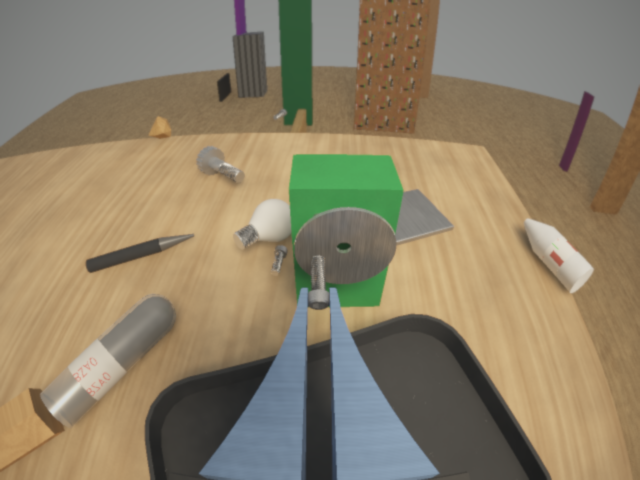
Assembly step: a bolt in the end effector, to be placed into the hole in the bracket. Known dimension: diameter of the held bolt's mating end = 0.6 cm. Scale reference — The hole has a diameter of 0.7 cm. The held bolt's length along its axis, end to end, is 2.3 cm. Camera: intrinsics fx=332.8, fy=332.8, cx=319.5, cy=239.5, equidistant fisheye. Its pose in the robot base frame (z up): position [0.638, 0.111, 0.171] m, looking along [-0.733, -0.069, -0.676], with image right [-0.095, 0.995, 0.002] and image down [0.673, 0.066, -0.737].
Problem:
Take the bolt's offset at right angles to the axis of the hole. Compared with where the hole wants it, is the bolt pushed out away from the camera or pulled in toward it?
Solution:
Pulled in

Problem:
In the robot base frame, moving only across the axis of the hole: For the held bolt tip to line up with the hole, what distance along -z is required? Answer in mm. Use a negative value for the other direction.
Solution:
0

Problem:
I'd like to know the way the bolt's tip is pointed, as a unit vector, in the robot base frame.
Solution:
[-0.98, -0.11, 0.17]

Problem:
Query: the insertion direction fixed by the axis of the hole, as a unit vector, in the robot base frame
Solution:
[-0.99, -0.10, 0.00]

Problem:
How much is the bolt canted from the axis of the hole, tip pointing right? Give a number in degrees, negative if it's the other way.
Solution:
0

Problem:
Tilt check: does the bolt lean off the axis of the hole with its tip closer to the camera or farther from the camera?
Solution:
Closer

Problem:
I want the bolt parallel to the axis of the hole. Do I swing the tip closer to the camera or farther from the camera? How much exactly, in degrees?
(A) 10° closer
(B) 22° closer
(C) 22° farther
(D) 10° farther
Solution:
D

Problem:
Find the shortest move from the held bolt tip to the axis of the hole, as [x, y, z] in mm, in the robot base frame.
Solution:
[-1.2, 11.9, -0.4]
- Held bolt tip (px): (318, 259)
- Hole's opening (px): (344, 247)
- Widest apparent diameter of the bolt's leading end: 13 px
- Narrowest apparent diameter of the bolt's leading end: 7 px
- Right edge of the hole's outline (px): (351, 247)
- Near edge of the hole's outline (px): (343, 242)
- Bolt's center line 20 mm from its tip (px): (318, 299)
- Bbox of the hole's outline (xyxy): [336, 242, 351, 253]
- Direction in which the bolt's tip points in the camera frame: [-0.01, -0.79, 0.61]
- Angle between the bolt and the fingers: 12°
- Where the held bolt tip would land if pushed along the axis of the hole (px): (318, 247)
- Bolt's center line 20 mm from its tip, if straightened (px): (318, 294)
